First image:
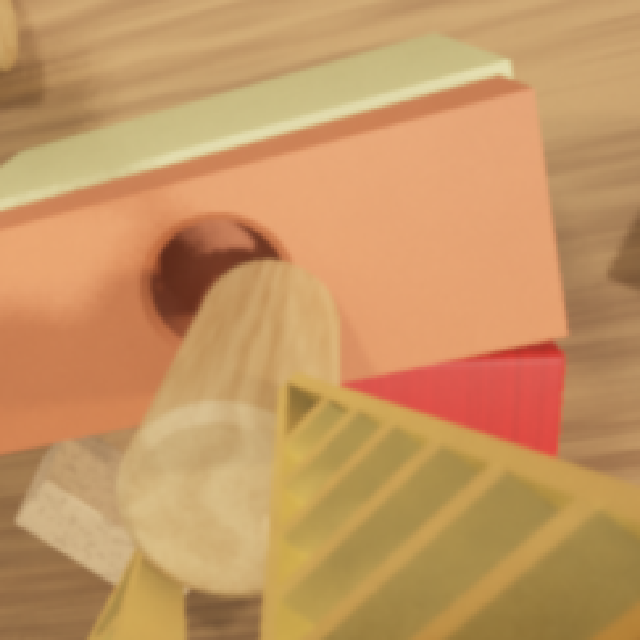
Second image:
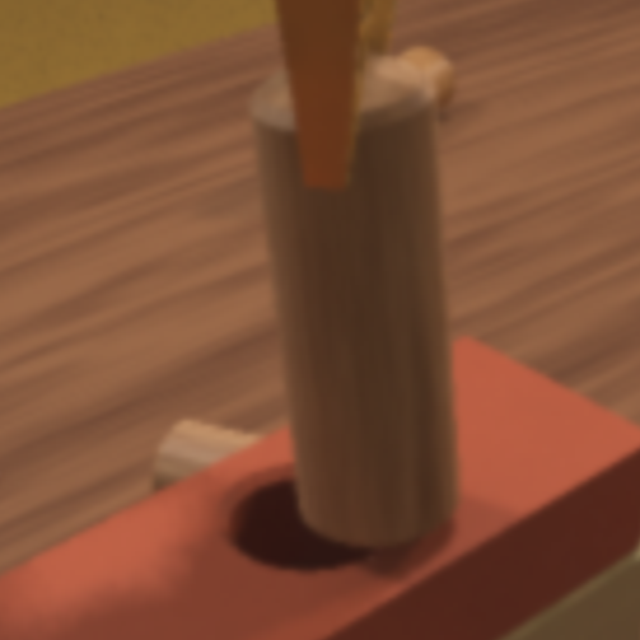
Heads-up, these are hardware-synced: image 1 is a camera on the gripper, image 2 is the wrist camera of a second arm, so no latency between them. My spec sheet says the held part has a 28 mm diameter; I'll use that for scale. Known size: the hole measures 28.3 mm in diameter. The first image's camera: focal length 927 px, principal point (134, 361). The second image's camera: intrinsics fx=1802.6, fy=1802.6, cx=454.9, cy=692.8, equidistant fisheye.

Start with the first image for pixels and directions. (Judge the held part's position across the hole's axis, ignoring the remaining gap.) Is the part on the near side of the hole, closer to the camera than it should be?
No
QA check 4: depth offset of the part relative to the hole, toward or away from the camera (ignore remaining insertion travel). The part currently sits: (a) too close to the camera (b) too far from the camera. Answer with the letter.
b
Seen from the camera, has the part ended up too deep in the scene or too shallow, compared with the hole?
Too deep
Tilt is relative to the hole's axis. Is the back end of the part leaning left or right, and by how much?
Left, 5°
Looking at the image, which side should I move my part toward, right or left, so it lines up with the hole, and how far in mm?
Left, 10.9 mm
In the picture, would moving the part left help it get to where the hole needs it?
Yes
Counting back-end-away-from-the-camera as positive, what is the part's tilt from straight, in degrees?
-3 degrees
